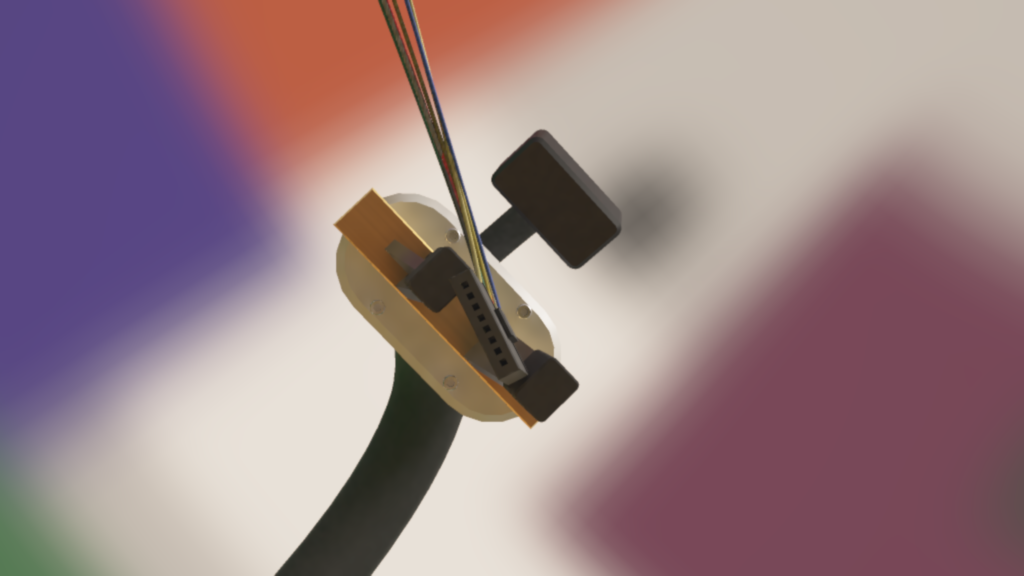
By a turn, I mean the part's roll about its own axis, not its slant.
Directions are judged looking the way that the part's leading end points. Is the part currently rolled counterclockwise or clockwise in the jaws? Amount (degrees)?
Counterclockwise, 17.0 degrees

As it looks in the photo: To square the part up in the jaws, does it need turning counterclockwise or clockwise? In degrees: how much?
Counterclockwise, 17.0 degrees

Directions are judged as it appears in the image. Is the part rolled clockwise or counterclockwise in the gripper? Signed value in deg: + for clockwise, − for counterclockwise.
17.0

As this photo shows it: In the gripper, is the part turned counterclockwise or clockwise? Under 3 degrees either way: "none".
Clockwise
